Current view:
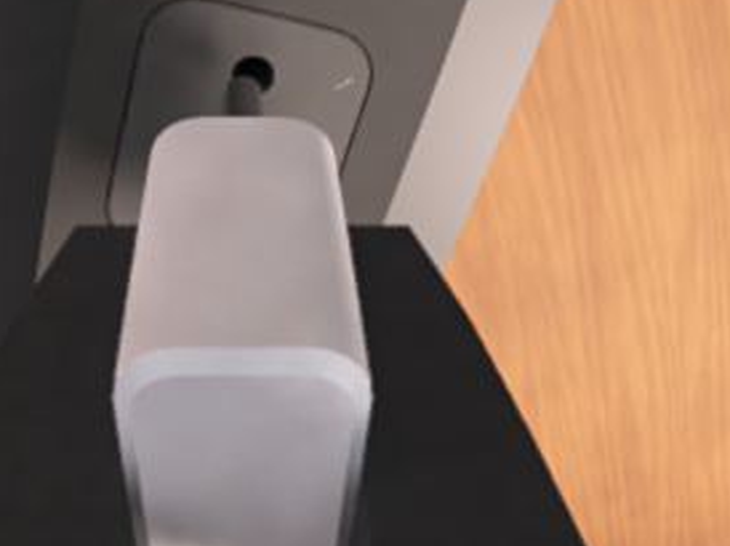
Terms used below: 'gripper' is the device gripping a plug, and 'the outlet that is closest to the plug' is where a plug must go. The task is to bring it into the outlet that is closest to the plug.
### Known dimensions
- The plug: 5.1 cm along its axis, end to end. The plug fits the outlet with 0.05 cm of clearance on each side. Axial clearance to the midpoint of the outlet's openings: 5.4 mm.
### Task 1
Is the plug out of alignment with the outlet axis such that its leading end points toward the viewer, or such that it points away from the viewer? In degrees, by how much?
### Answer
Toward, 5°
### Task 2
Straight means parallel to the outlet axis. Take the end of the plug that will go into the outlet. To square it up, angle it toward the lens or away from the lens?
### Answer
Away from the lens
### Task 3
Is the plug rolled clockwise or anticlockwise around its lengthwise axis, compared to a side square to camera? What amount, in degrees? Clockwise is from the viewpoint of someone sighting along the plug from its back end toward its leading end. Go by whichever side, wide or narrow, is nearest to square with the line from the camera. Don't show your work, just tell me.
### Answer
0°
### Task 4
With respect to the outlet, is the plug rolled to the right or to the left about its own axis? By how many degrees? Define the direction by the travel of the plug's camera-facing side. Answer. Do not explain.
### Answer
Left, 14°
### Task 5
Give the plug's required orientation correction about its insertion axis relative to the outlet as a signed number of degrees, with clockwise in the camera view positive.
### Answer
14°
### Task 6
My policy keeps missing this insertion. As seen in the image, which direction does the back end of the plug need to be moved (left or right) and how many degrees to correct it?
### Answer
Right, 2 degrees
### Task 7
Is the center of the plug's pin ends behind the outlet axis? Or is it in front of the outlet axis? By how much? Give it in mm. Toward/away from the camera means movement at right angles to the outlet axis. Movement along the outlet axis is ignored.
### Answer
In front, 0.1 mm
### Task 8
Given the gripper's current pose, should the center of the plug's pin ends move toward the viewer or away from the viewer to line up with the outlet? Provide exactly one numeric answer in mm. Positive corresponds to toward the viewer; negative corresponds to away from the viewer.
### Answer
-0.1
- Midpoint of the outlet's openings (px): (234, 144)
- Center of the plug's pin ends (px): (242, 162)
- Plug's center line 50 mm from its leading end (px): (242, 502)
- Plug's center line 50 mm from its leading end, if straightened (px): (261, 466)
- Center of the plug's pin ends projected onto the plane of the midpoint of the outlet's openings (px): (241, 143)
